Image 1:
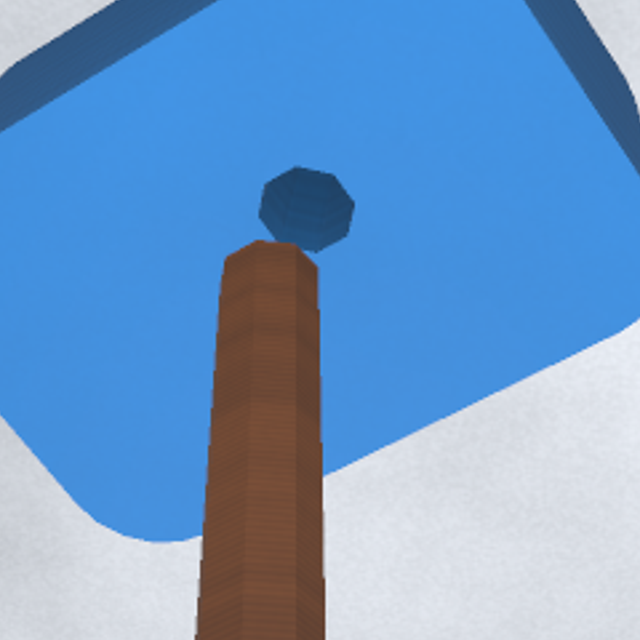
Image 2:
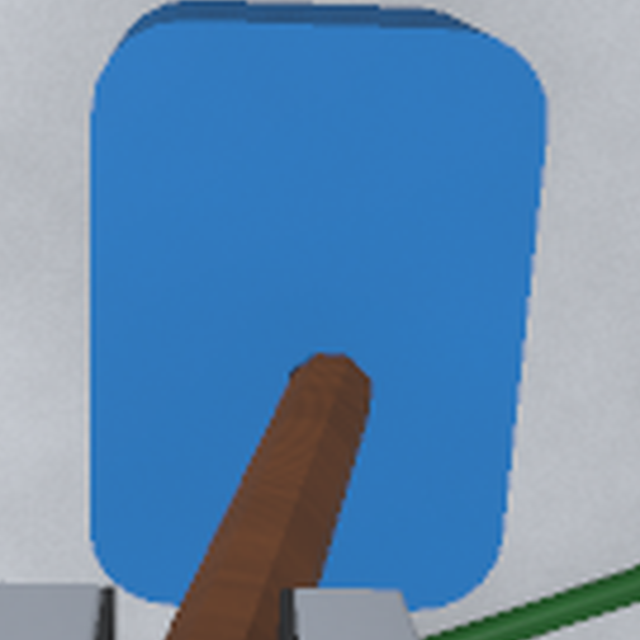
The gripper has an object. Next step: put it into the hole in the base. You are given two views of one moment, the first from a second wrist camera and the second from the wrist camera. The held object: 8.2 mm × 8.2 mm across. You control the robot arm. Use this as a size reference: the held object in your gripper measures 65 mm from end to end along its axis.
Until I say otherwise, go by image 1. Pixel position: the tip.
[269, 276]
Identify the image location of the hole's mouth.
[306, 210]
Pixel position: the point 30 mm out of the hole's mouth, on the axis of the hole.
[254, 434]
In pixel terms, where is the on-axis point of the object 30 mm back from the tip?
[260, 604]
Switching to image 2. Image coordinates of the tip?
[331, 391]
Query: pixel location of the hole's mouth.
[326, 388]
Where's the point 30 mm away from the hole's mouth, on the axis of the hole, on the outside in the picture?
[356, 523]
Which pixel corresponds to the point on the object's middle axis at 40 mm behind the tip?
[253, 594]
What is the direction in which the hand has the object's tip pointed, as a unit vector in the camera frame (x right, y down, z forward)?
[0.22, -0.25, 0.94]
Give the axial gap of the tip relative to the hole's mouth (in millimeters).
8 mm
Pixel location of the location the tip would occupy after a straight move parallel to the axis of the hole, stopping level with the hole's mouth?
[325, 363]
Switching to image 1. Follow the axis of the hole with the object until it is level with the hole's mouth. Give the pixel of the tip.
[281, 227]
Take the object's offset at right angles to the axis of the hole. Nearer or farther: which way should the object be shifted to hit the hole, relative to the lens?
Nearer
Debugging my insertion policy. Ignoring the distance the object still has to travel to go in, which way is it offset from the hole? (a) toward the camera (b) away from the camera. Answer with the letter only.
b
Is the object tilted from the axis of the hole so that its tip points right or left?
Left
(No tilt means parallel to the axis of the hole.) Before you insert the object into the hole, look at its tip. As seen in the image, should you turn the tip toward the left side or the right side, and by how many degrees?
The right side, 10 degrees
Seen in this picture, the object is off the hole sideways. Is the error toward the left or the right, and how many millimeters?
Toward the left, 2 mm
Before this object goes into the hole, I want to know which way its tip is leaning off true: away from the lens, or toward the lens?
Toward the lens
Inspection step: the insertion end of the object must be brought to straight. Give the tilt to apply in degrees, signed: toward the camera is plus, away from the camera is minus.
-10°
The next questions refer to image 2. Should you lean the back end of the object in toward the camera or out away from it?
away
